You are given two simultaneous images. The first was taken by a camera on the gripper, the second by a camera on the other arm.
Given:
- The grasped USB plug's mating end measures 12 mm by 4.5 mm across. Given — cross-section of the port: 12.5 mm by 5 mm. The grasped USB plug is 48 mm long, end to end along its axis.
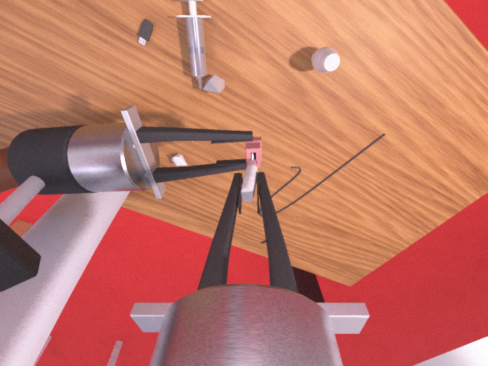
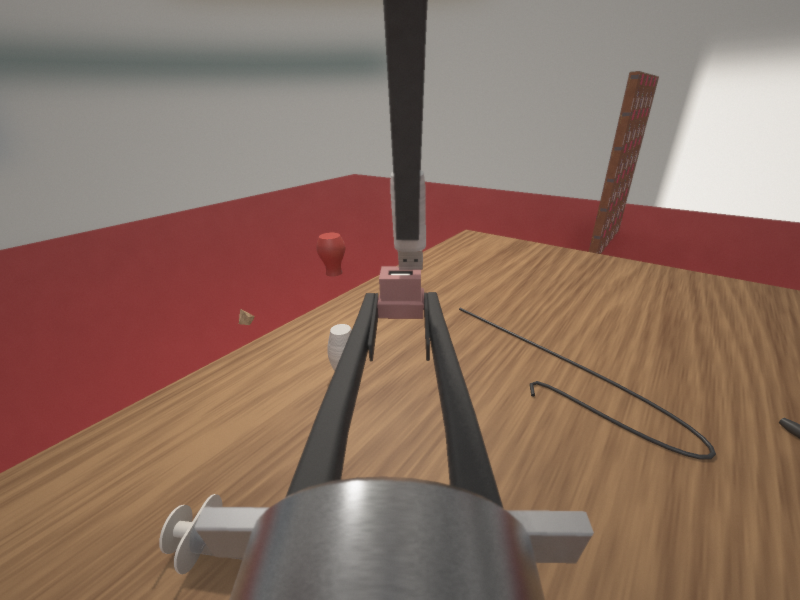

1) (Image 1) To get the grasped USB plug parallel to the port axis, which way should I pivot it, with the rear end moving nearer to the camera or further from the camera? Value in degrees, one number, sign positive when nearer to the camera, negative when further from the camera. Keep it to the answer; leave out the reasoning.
-1
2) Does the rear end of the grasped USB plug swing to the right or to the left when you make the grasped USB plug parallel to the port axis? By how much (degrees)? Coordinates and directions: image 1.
6° right
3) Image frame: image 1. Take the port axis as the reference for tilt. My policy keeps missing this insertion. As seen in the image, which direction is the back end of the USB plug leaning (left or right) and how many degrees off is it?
Left, 6 degrees
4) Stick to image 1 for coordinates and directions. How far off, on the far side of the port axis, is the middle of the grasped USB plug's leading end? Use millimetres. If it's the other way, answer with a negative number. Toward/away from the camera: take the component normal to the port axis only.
5.3
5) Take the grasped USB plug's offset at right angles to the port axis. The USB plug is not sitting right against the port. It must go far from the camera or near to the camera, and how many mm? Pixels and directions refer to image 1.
Near to the camera, by 5.3 mm.
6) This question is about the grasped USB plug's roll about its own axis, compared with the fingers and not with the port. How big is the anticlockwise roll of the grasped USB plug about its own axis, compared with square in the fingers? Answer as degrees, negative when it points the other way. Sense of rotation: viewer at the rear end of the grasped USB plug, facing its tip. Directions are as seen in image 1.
0
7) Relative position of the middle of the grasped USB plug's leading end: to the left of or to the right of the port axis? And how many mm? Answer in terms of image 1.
0.2 mm left
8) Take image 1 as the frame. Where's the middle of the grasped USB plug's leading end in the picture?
[253, 164]
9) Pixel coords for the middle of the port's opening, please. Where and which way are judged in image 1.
[253, 158]
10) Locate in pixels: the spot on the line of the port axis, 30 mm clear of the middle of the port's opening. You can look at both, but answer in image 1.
[253, 175]
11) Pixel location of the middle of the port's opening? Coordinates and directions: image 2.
[400, 272]
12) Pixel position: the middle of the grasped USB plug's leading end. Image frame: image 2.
[410, 267]
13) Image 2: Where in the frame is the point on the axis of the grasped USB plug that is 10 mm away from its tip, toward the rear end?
[410, 250]
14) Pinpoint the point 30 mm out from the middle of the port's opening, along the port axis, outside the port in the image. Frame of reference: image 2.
[398, 215]
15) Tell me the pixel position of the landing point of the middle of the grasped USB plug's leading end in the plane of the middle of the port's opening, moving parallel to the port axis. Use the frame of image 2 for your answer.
[411, 273]
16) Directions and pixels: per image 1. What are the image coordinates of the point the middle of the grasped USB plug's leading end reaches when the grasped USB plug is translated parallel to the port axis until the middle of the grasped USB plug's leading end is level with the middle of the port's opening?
[253, 163]
